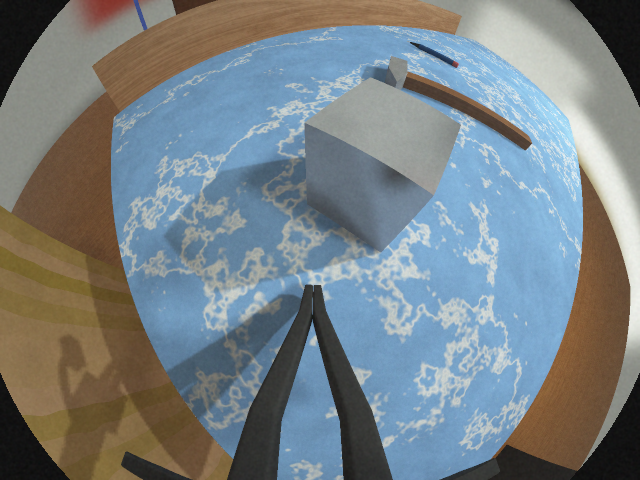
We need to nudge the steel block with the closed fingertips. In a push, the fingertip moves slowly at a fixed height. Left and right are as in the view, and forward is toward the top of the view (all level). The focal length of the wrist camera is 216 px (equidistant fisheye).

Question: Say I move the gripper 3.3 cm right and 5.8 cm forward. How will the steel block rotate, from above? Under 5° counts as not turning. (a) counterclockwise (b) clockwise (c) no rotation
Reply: c
